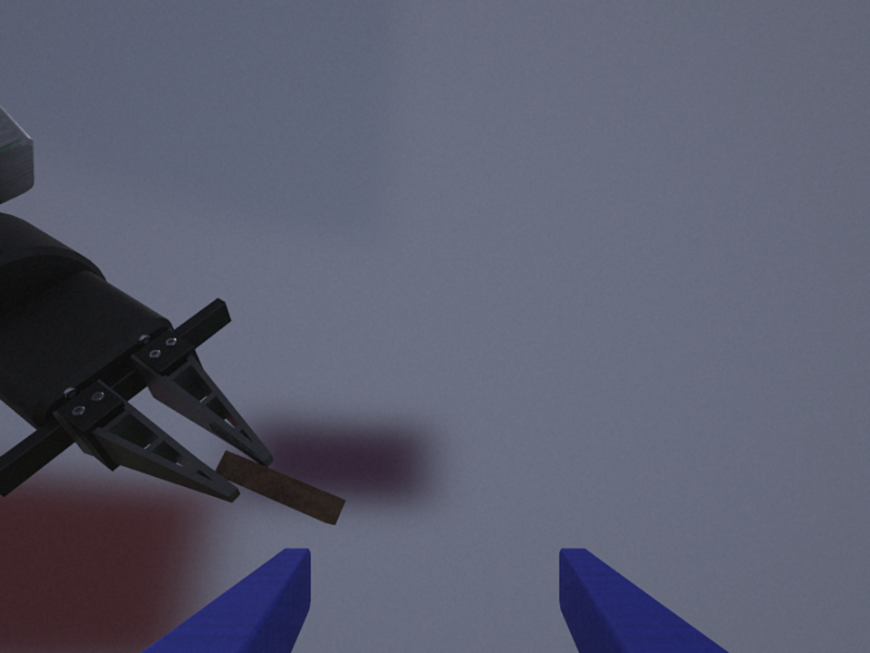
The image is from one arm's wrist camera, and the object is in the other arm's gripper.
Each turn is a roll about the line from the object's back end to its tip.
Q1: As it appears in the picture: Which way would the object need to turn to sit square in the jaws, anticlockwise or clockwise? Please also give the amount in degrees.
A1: clockwise, 23°
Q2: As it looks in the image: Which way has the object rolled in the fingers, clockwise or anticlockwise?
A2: anticlockwise
